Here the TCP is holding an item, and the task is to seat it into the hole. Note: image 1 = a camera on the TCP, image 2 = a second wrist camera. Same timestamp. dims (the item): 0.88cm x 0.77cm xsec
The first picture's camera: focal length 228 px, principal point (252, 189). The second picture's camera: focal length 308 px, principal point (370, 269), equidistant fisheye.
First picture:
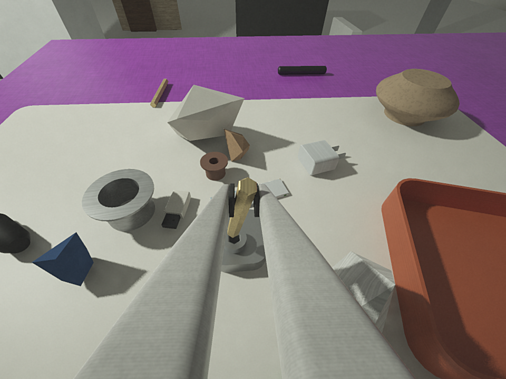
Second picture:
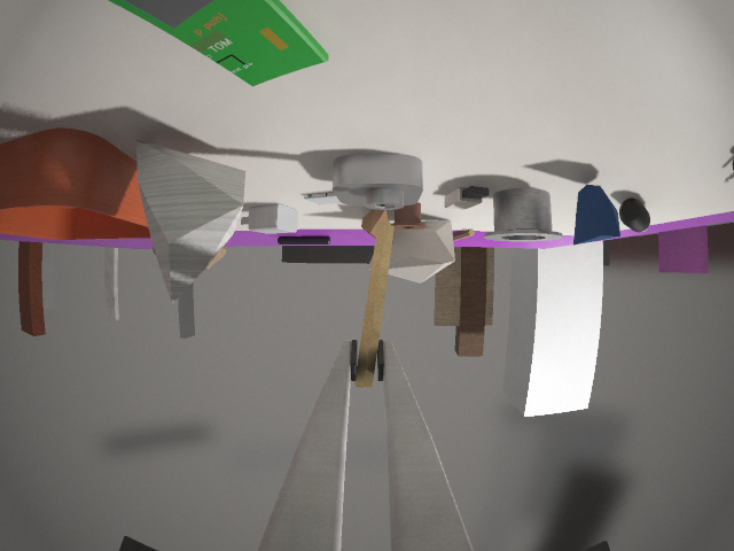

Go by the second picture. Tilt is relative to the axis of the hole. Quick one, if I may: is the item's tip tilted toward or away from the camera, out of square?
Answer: Away
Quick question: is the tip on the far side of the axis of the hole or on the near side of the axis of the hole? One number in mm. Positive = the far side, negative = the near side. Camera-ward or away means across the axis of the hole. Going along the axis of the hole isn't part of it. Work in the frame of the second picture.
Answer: -0.3
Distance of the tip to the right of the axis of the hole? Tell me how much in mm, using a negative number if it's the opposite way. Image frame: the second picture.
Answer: 0.7
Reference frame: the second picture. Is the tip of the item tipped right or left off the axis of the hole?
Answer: Right
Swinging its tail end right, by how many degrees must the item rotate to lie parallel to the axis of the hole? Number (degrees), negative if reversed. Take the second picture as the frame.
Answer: 7
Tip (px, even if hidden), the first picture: (232, 231)
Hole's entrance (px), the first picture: (234, 237)
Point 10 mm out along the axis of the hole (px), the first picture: (233, 231)
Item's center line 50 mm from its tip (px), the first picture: (241, 206)
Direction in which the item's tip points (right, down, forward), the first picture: [-0.16, 0.43, 0.89]
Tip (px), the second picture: (385, 225)
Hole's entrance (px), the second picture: (384, 206)
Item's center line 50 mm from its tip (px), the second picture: (370, 332)
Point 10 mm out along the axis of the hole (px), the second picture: (384, 227)
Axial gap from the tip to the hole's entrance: 9.5 mm
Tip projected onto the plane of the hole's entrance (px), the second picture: (386, 206)
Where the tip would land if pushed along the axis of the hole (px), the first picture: (233, 238)
